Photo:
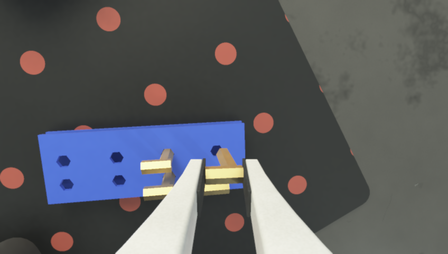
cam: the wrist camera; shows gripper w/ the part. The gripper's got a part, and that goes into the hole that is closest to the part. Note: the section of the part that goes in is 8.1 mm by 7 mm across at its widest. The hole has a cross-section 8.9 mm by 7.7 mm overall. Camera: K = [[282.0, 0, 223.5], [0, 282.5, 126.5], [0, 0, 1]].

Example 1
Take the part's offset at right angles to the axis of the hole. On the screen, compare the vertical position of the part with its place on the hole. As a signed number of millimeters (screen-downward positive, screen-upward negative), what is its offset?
-6.1 mm
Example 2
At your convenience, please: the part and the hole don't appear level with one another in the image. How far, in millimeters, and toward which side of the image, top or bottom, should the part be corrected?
Toward the bottom, 6.1 mm
